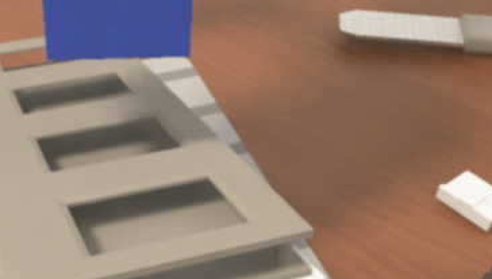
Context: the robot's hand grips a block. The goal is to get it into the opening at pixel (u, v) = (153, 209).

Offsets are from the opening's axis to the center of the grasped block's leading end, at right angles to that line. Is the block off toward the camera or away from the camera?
away from the camera
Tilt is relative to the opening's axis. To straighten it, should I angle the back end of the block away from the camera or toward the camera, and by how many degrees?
Away from the camera, 4 degrees
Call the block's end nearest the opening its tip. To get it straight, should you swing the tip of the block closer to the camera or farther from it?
closer
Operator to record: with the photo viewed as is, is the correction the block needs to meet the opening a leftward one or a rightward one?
Rightward
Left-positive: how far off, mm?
5.9 mm
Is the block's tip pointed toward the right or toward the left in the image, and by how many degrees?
Toward the left, 5°
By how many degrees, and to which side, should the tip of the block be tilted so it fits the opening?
5° to the right
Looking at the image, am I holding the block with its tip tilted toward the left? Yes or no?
Yes
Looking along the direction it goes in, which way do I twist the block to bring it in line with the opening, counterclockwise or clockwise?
Twist it 9° counterclockwise.
